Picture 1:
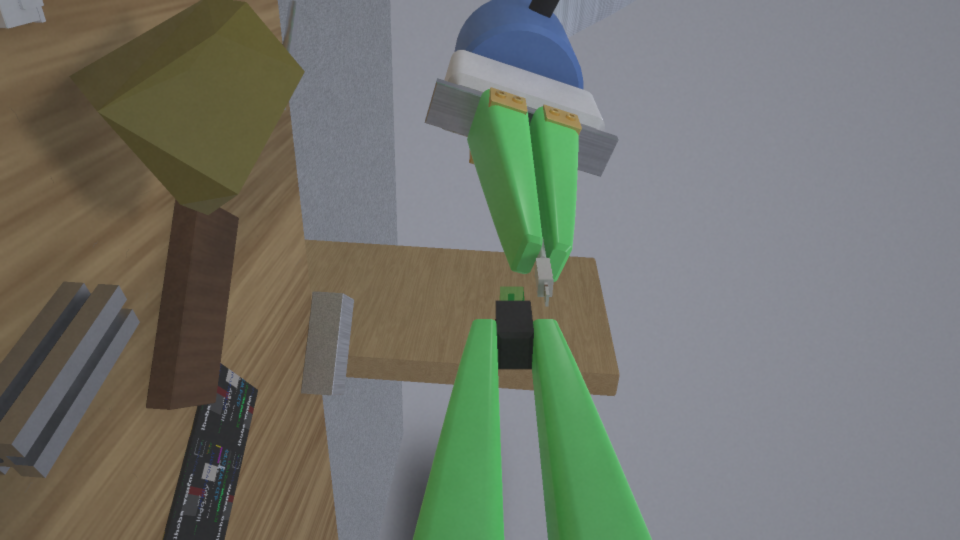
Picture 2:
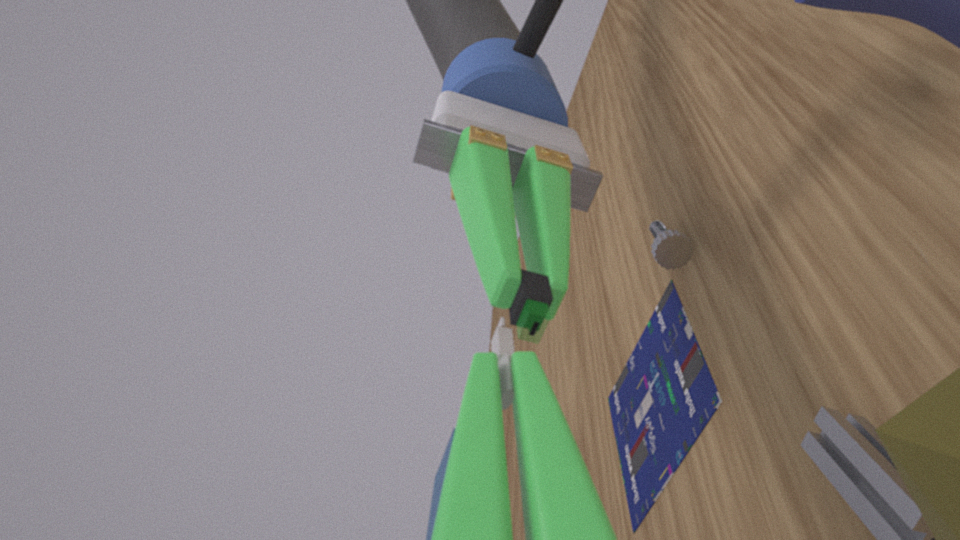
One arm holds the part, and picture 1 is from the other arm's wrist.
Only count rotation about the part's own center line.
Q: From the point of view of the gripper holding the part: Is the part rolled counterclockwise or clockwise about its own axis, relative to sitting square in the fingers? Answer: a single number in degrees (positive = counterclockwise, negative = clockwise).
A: -17
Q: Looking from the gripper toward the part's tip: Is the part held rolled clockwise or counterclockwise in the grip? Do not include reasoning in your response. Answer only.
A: Clockwise
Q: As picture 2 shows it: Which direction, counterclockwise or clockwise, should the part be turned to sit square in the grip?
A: Counterclockwise
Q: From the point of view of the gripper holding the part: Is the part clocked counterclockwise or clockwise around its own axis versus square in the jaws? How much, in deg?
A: Clockwise, 17°
